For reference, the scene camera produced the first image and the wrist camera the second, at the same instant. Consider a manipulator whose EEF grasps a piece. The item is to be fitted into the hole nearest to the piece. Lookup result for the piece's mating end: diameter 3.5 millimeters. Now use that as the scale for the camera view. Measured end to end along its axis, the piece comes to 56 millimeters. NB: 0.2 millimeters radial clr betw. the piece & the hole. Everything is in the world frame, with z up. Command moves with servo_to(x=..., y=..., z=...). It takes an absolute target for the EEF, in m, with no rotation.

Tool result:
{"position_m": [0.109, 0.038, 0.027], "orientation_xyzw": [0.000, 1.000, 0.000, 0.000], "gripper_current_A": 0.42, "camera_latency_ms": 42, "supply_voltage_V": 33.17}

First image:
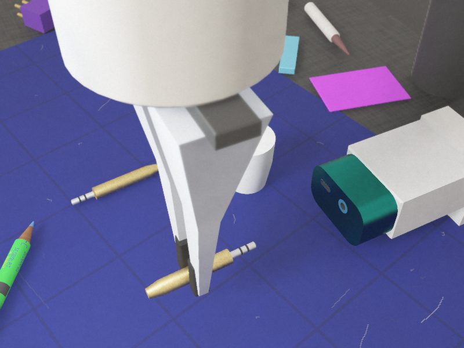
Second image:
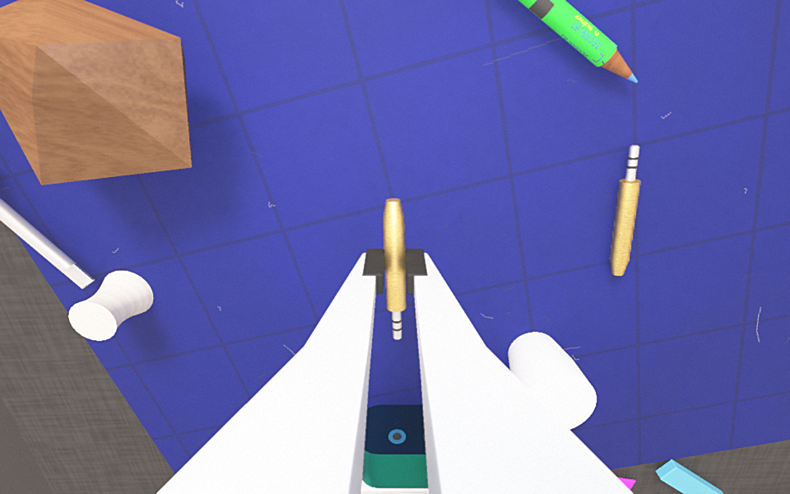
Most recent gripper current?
0.42 A

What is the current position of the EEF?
[0.109, 0.038, 0.027]
